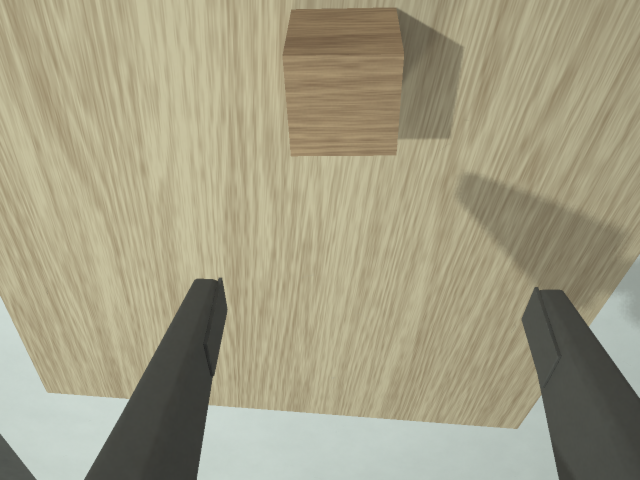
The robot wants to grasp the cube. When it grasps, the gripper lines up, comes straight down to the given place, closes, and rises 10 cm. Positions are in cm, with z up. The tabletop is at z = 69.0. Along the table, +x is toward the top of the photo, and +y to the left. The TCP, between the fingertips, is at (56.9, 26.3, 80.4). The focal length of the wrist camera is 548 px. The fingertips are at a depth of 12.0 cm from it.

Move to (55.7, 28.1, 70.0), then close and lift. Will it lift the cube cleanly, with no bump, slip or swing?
Yes.

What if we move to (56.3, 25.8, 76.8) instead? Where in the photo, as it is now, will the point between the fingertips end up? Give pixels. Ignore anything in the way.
(387, 213)

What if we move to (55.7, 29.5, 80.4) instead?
(236, 329)
